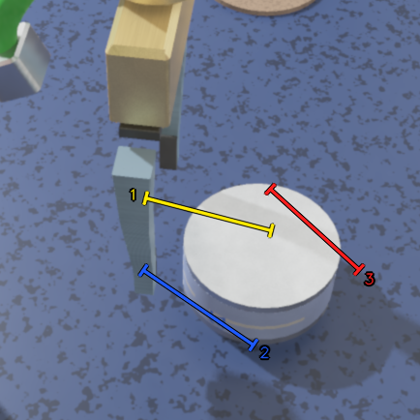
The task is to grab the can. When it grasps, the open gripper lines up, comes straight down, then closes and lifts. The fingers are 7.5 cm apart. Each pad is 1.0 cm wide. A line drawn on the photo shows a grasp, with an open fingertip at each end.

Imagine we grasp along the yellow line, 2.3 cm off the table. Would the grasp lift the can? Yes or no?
No
